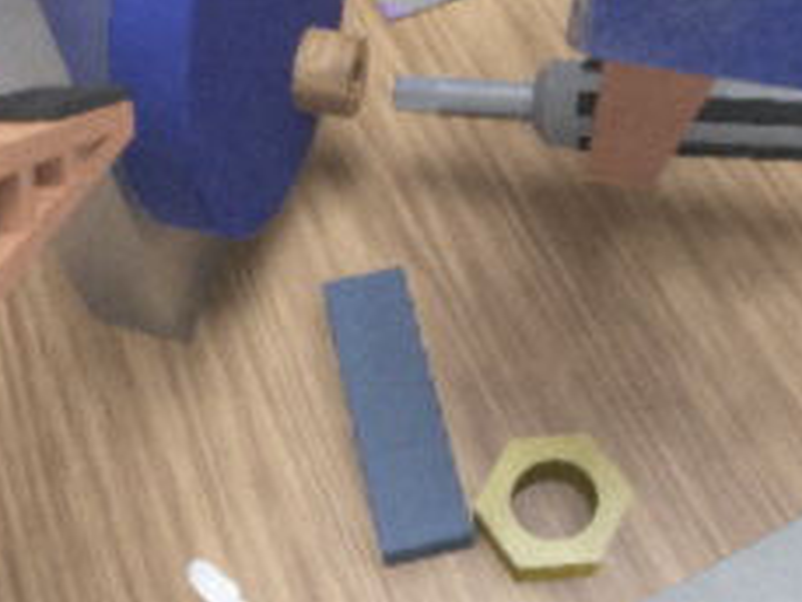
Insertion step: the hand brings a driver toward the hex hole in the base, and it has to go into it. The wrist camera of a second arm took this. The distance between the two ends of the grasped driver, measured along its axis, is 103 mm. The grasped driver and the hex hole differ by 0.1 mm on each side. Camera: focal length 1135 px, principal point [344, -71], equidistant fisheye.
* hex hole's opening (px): [358, 77]
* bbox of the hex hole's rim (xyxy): [352, 58, 363, 96]
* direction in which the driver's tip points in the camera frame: [-0.94, -0.02, 0.35]
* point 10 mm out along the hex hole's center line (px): [403, 84]

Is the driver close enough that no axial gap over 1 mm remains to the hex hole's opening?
no
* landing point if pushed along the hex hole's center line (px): [363, 87]

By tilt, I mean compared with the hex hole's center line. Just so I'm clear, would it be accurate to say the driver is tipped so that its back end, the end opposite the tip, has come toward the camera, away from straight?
Yes

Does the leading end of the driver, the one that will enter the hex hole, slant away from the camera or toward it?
away

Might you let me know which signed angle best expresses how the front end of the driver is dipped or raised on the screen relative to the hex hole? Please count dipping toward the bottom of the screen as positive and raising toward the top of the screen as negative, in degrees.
+4.5°

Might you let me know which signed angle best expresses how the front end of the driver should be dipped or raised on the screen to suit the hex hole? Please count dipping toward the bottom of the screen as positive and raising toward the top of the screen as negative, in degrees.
-4.5°

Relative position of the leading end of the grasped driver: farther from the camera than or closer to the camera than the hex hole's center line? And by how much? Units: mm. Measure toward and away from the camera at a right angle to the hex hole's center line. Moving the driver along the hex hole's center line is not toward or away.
Can't tell exactly from this view: somewhere between 1 mm farther and 16 mm farther. I'd look again from closer, or from another side.

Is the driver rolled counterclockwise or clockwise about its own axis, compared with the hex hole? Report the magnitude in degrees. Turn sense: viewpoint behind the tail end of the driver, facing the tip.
Can't tell exactly from this view: probably between 7.0° clockwise and 34.0° counterclockwise. A closer look or another angle would help.
